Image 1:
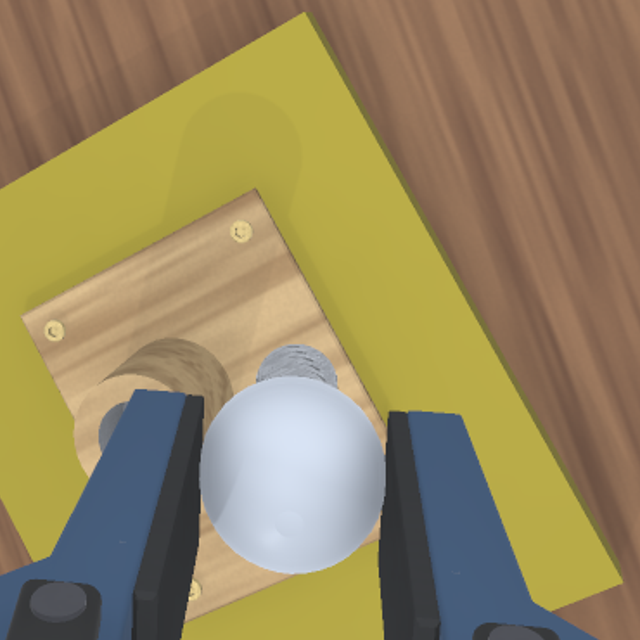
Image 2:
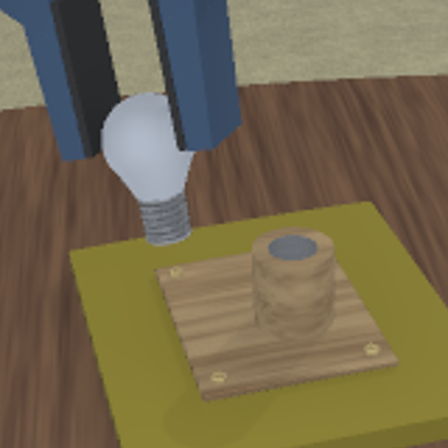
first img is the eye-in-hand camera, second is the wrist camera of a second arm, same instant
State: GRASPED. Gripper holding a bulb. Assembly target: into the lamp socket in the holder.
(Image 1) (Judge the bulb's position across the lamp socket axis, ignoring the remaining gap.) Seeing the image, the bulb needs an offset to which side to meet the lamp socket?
The left
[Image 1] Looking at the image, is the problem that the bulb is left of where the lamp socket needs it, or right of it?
It's right of it.
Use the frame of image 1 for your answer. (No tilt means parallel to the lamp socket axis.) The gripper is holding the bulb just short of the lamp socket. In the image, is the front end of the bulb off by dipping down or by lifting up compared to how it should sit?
up
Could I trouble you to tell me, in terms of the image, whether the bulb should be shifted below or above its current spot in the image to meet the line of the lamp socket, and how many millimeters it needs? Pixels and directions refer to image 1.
Below, 15 mm
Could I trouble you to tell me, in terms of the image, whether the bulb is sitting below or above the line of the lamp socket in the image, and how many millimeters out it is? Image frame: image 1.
Above, 15 mm
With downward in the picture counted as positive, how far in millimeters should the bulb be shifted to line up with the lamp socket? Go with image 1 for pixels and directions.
+15 mm
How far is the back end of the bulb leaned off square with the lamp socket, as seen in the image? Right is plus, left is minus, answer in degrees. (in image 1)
9.3°
